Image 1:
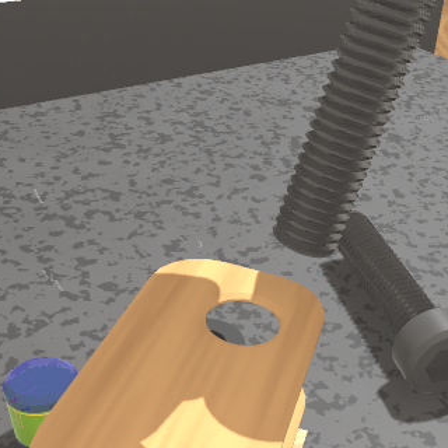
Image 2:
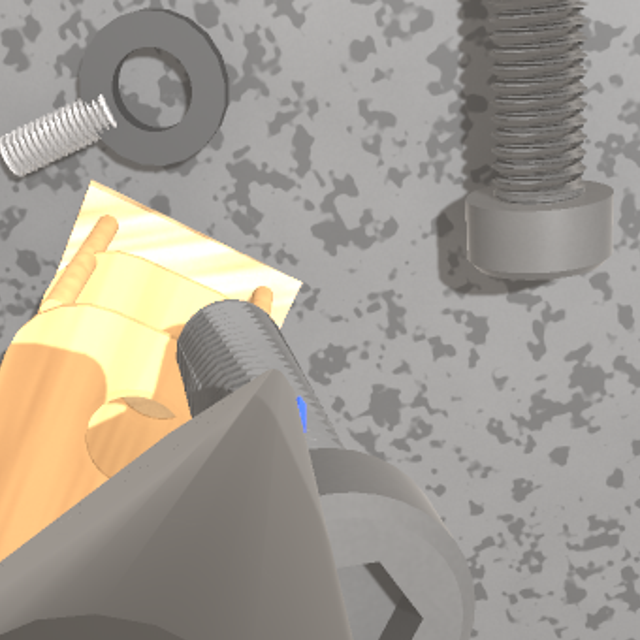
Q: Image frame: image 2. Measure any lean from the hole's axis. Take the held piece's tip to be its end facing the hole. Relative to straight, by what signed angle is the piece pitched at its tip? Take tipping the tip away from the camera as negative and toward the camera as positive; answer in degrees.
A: -7.3°
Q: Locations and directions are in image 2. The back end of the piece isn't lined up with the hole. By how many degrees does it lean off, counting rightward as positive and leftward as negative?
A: +10.0°
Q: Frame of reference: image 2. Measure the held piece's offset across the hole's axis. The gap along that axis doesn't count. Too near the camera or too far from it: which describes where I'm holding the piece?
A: Too near the camera.
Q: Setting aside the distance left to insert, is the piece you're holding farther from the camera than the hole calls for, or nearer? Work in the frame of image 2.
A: Nearer
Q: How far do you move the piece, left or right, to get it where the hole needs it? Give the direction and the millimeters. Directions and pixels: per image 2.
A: 11.8 mm left
